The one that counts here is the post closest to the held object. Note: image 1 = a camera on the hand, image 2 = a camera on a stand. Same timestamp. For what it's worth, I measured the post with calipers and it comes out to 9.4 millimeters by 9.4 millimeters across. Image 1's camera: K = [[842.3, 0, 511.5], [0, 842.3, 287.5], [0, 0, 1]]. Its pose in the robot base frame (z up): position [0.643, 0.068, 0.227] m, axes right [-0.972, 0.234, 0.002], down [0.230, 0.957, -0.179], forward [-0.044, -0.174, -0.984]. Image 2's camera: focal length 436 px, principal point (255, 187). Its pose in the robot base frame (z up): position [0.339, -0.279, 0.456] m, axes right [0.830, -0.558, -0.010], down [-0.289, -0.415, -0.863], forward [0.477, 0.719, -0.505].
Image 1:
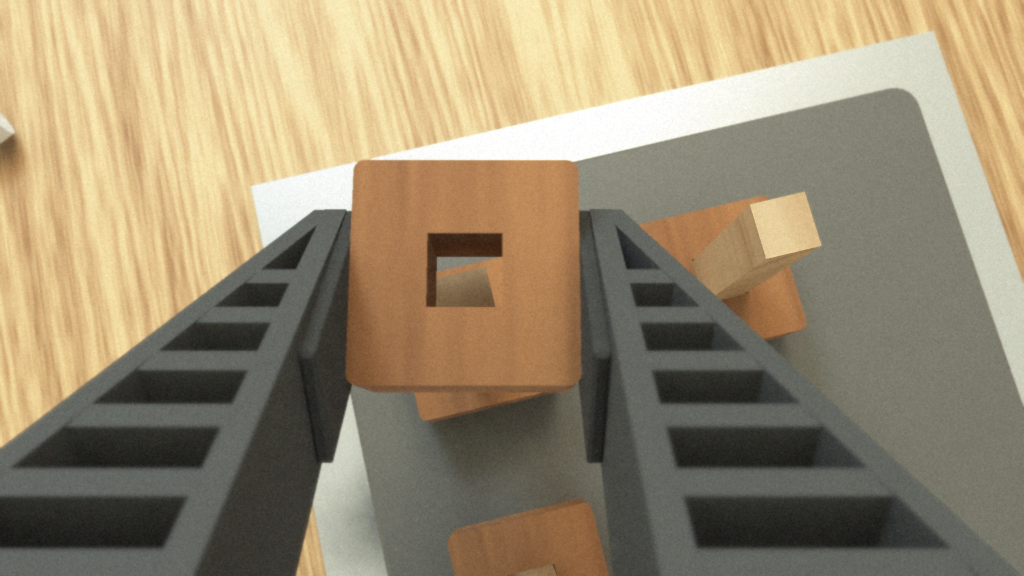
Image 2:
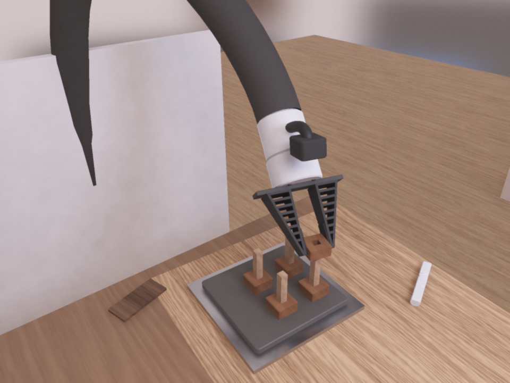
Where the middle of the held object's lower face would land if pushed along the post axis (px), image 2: (314, 258)
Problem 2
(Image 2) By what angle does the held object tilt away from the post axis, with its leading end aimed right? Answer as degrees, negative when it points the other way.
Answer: 0
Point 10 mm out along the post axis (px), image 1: (460, 290)
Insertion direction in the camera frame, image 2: [0.01, 0.86, 0.51]
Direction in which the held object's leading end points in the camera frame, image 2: [0.01, 0.86, 0.51]
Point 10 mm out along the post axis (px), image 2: (316, 251)
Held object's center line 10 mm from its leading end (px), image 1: (466, 276)
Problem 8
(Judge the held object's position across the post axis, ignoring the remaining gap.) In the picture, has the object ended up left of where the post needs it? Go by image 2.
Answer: Yes
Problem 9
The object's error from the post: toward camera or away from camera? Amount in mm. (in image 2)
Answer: Toward camera, 1 mm.
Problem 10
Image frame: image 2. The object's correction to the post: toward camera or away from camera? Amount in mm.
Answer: Away from camera, 1 mm.
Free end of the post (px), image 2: (315, 257)
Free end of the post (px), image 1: (463, 301)
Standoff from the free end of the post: 11 mm
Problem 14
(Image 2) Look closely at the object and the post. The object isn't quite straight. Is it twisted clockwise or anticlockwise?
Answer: clockwise
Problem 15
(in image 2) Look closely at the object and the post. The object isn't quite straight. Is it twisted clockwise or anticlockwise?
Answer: clockwise
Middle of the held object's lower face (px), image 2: (315, 251)
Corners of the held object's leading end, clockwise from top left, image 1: (371, 191), (570, 191), (573, 392), (364, 392)
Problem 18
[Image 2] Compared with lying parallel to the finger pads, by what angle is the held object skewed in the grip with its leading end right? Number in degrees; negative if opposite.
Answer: 0
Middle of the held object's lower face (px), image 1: (470, 289)
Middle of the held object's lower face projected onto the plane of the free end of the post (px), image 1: (473, 301)
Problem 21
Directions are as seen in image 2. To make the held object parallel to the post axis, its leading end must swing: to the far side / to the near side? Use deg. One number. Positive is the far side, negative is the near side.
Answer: 0
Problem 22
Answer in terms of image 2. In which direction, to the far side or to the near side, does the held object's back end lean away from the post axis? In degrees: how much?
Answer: 0°
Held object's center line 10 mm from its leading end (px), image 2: (315, 245)
